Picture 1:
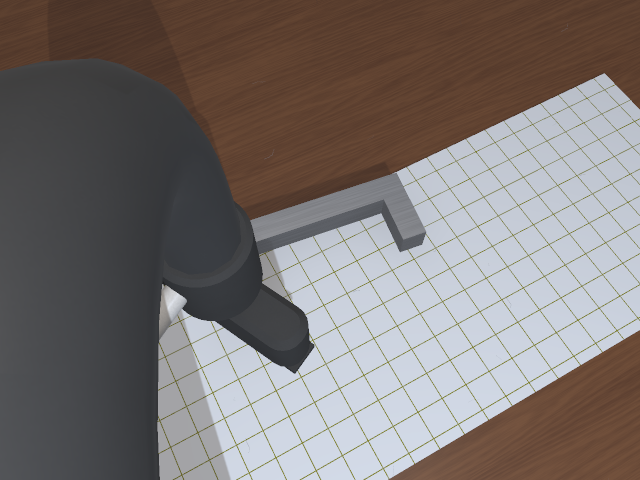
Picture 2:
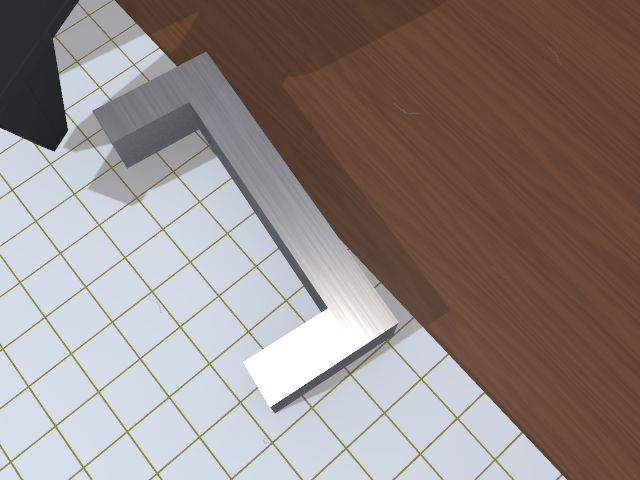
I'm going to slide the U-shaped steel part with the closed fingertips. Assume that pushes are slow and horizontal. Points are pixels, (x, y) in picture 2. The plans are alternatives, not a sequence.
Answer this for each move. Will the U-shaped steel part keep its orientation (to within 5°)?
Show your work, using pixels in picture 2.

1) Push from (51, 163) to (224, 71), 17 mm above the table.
Center of mass: (257, 209)
Looking along the push, its line passes 65 mm left of the center of mass.
Pushing on the left turns it clockwise.
Answer: No

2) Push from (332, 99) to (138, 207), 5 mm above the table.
Center of mass: (257, 209)
Looking along the push, its line passes 32 mm right of the center of mass.
Pushing on the right turns it counterclockwise.
Answer: No

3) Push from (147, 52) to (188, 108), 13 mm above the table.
Center of mass: (257, 209)
Looking along the push, its line passes 1 mm left of the center of mass.
That leaves almost no lever to turn it.
Answer: Yes

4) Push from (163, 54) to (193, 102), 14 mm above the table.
Center of mass: (257, 209)
The line of the push goes through the center of mass.
That leaves almost no lever to turn it.
Answer: Yes

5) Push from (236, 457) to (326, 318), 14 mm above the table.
Center of mass: (257, 209)
Looking along the push, its line passes 51 mm right of the center of mass.
Pushing on the right turns it counterclockwise.
Answer: No
